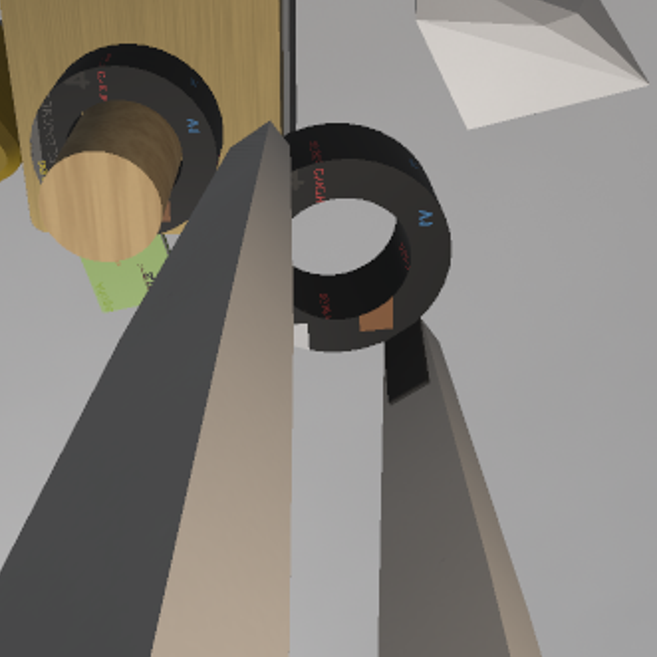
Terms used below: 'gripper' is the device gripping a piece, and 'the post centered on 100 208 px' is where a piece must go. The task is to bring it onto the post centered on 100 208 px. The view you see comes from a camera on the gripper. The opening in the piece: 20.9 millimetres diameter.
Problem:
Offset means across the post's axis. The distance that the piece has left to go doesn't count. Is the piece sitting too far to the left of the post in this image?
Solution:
No
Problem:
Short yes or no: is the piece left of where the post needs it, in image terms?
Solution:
No
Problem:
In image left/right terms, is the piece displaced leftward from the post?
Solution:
No
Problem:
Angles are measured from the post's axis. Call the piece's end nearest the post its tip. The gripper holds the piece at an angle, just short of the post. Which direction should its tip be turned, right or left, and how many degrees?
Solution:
Right, 7 degrees
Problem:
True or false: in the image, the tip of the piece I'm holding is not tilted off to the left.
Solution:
False
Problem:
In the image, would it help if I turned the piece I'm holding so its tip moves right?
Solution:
Yes
